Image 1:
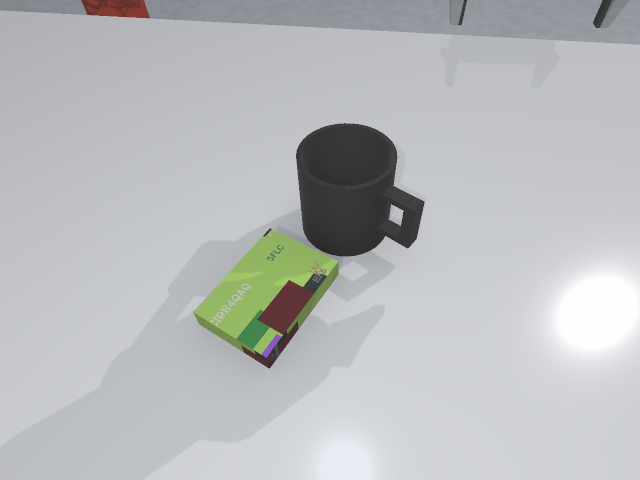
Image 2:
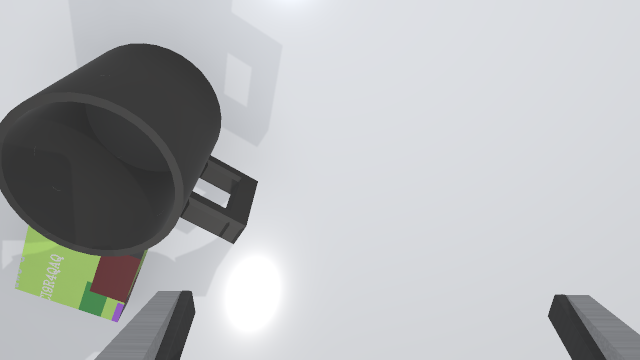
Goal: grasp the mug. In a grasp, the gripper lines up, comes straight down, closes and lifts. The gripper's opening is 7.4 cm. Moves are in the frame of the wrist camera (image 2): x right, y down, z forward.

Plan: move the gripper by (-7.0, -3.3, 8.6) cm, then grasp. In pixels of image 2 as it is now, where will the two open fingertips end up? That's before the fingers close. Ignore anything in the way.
(76, 159) and (264, 160)

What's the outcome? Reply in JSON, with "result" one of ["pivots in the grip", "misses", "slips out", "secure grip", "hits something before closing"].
{"result": "secure grip"}

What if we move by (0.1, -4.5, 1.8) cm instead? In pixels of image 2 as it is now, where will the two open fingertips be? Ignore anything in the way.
(217, 101) and (519, 103)

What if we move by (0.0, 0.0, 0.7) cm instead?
(202, 293) and (535, 296)

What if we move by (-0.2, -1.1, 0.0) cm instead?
(185, 247) and (540, 250)
